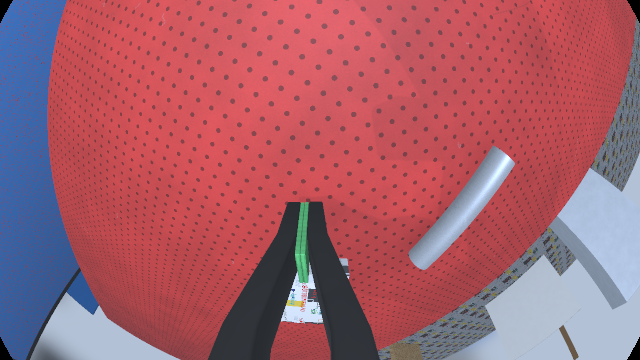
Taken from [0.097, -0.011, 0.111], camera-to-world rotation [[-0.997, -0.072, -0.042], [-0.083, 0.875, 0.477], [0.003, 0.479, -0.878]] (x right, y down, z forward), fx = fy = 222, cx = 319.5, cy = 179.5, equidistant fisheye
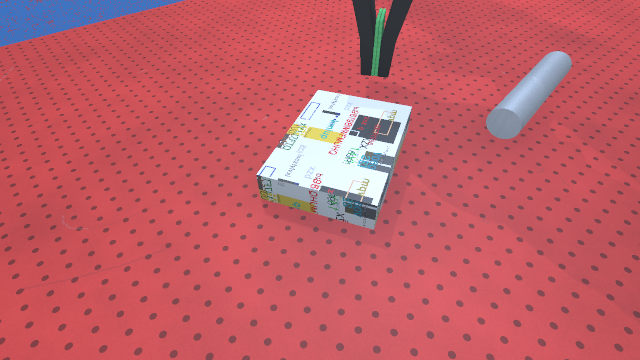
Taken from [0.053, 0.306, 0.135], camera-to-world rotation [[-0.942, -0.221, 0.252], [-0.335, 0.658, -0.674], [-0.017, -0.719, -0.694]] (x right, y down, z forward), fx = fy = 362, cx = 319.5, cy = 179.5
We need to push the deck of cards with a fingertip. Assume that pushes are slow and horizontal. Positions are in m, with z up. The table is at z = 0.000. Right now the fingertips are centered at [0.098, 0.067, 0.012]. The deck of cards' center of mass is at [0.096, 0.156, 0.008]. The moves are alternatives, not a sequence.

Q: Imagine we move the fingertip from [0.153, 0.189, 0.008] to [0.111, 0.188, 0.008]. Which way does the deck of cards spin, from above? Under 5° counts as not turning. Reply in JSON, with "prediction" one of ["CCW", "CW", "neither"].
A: {"prediction": "CCW"}

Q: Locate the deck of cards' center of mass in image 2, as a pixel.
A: [341, 149]

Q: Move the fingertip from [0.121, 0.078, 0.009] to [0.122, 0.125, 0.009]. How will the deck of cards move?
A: It slides, and turns counterclockwise by about 15° (seen from above).

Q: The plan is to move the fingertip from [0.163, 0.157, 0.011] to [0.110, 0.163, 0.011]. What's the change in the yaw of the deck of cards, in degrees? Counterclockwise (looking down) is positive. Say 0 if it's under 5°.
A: 9

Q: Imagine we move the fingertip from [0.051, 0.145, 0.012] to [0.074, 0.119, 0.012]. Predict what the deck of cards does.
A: It slides, and turns counterclockwise by about 20° (seen from above).

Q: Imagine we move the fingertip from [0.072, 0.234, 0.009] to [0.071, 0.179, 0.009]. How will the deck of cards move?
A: It slides, and turns counterclockwise by about 15° (seen from above).

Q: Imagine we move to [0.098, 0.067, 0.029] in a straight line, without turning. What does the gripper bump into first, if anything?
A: Nothing

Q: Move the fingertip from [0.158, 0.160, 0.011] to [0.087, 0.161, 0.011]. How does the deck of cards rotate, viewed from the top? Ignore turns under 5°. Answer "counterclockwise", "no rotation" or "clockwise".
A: counterclockwise

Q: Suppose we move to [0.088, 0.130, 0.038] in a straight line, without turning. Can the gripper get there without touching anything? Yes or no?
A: Yes

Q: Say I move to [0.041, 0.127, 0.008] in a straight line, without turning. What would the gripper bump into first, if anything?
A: The deck of cards
